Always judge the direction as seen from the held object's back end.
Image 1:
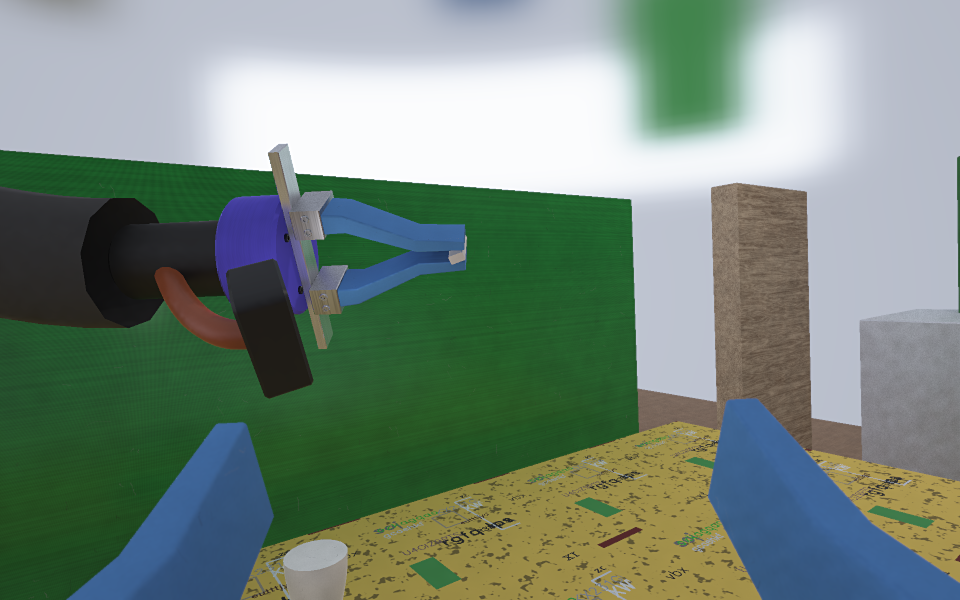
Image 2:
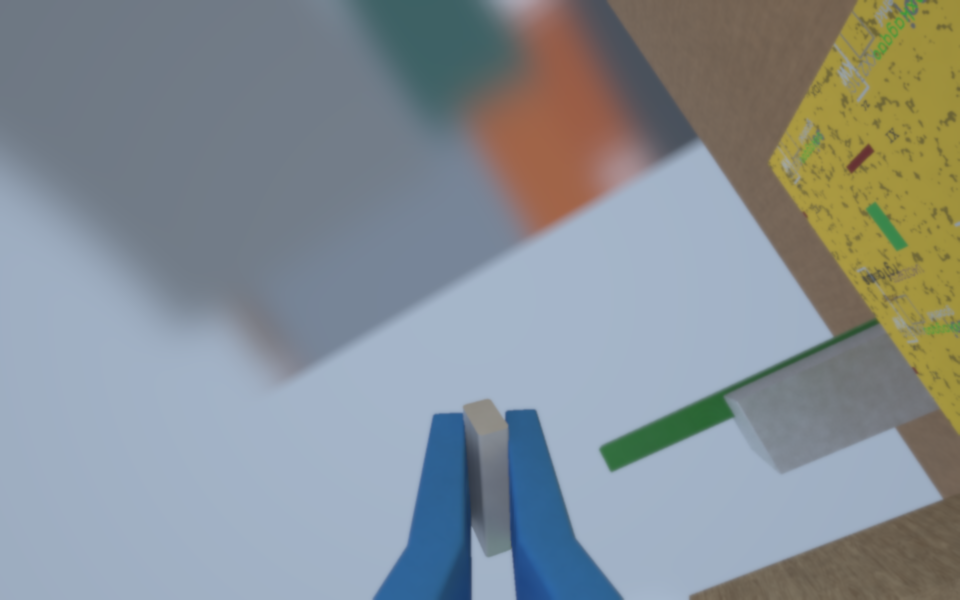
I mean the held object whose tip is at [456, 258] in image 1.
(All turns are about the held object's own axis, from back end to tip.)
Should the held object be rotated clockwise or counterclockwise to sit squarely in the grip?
Counterclockwise
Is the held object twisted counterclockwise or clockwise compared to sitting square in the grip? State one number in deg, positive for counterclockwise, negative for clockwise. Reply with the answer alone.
-19.4
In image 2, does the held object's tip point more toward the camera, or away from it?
Toward
